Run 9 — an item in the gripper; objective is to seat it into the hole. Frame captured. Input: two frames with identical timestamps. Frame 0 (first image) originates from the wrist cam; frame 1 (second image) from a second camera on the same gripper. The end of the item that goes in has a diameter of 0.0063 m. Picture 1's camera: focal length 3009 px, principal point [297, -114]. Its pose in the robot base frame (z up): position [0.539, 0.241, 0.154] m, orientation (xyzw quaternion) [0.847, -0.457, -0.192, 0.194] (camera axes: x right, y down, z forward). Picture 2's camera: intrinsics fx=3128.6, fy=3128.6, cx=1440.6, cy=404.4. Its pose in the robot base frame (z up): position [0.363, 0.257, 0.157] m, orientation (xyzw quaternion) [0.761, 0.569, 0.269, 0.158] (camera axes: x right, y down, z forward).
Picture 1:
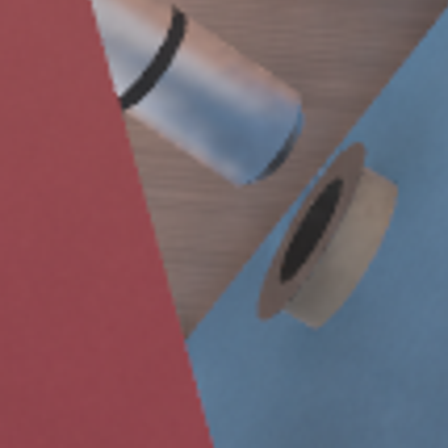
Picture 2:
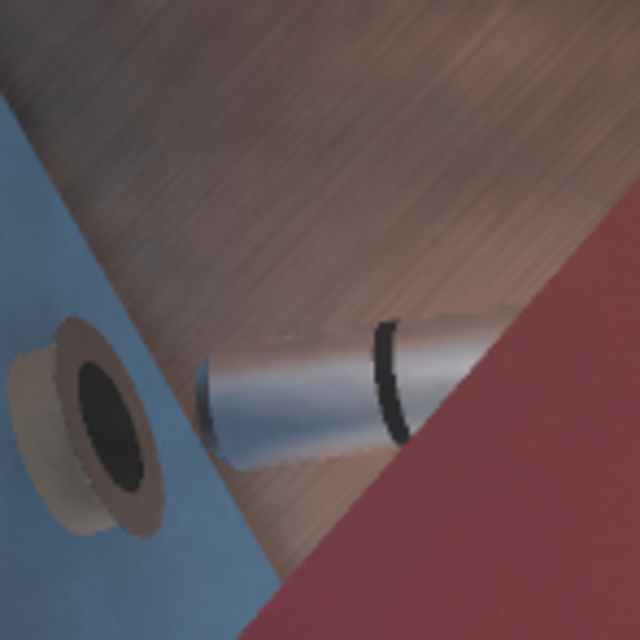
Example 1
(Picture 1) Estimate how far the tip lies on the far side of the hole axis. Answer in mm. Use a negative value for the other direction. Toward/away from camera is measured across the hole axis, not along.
1
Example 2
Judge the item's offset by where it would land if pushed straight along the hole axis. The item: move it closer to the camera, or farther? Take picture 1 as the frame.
Closer
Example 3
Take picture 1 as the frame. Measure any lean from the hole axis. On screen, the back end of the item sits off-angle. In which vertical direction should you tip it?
Down
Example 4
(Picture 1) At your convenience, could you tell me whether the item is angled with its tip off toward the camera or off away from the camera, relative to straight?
Away
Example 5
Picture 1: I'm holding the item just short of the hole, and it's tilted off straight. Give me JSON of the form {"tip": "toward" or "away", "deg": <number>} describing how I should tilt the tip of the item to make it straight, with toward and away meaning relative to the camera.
{"tip": "toward", "deg": 9}
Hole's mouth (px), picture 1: [311, 231]
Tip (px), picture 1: [278, 146]
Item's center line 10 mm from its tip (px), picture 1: [138, 51]
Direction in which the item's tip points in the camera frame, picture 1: [0.78, 0.55, 0.29]
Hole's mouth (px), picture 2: [109, 427]
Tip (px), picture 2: [210, 410]
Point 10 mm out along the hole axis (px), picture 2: [308, 366]
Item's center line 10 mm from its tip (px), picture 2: [412, 381]
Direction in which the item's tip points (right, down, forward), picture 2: [-0.99, 0.15, -0.08]
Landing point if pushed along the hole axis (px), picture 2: [135, 434]
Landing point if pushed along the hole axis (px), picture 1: [336, 180]
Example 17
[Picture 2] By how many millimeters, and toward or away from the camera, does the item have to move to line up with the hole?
3 mm toward the camera.
